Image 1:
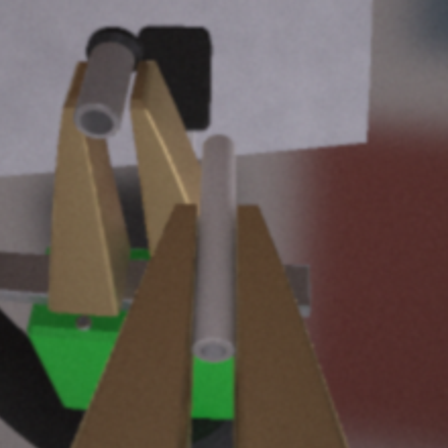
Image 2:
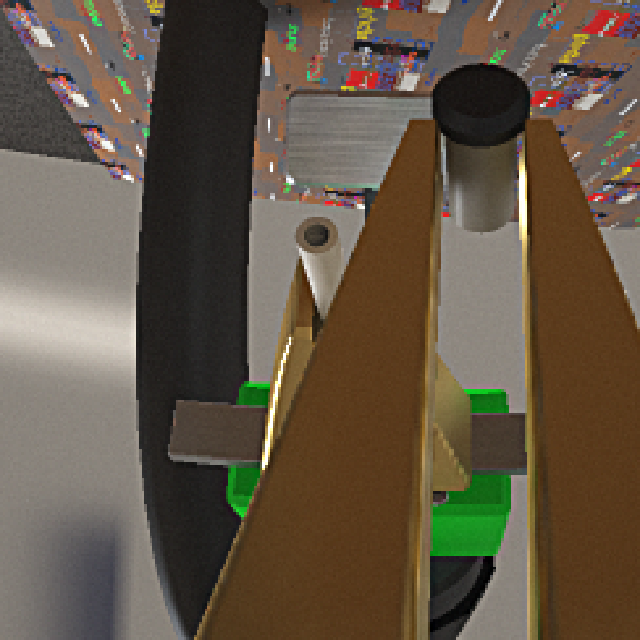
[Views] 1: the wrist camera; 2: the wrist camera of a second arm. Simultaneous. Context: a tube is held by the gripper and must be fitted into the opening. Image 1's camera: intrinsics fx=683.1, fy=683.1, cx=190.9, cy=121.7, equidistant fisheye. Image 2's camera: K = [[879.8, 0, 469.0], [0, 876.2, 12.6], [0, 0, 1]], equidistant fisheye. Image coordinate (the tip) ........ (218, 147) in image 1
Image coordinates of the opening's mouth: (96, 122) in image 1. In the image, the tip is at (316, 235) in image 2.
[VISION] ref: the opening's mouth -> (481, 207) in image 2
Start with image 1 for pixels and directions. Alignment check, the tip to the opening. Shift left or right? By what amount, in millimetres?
25 mm left
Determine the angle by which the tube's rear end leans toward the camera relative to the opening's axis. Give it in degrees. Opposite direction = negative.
7
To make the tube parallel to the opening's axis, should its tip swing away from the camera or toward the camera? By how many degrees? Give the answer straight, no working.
7° toward
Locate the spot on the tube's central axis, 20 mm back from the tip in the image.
(217, 220)
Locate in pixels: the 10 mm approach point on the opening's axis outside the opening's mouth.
(87, 160)
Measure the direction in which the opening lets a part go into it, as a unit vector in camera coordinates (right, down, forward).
[0.08, -0.70, 0.71]
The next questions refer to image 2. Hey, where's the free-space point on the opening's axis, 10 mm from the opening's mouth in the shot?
(481, 245)
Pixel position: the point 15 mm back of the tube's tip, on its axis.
(328, 277)
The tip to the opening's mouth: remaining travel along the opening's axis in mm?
2 mm
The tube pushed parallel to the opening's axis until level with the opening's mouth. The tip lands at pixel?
(314, 227)
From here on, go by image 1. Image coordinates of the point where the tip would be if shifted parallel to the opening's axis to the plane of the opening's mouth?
(219, 139)
